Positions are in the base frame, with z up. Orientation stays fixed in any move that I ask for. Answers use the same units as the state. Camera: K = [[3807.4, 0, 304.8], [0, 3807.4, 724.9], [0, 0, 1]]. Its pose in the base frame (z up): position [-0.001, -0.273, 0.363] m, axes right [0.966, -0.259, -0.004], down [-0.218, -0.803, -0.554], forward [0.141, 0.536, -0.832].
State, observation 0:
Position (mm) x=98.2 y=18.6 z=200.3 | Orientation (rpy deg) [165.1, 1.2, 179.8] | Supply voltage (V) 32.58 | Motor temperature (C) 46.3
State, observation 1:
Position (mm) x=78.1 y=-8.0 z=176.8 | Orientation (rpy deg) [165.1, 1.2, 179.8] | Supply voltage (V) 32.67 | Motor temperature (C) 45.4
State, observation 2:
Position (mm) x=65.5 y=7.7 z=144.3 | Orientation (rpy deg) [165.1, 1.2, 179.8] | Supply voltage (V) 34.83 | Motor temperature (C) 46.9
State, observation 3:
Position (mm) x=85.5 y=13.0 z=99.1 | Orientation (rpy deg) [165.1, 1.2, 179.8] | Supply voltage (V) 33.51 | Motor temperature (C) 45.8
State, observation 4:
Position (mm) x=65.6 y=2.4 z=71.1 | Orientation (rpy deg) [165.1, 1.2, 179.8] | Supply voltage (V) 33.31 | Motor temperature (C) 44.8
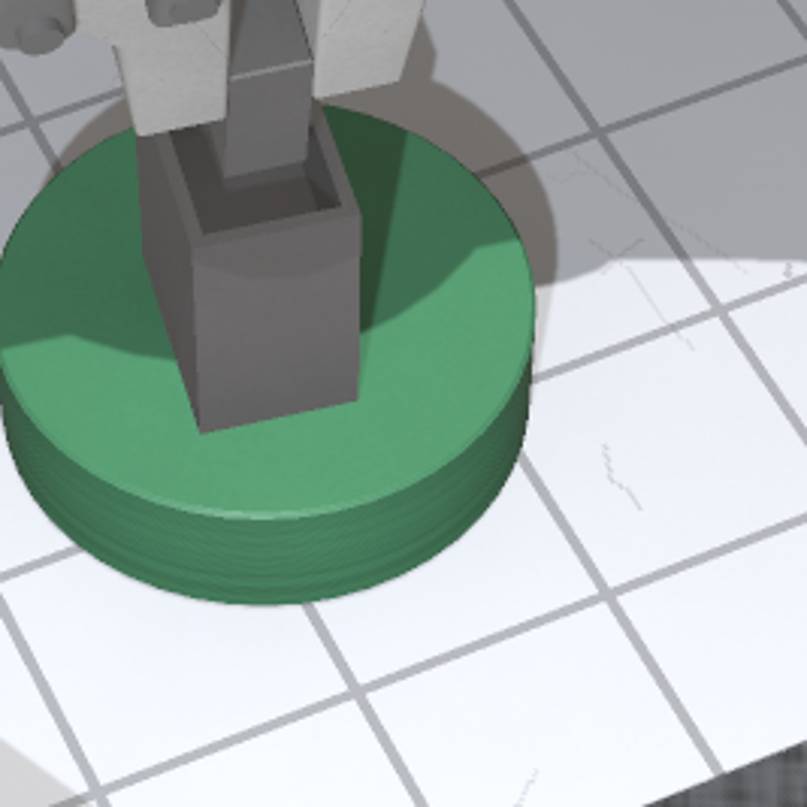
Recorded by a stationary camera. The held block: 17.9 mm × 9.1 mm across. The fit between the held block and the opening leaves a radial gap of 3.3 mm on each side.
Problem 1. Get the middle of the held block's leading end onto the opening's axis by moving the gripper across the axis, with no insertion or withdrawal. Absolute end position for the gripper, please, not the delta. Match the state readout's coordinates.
x=65.5 y=2.4 z=71.1
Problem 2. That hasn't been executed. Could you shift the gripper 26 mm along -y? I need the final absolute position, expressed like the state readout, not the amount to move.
x=65.6 y=-23.6 z=71.1
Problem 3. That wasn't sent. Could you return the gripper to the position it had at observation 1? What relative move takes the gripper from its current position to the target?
x=12.5 y=-10.4 z=105.7
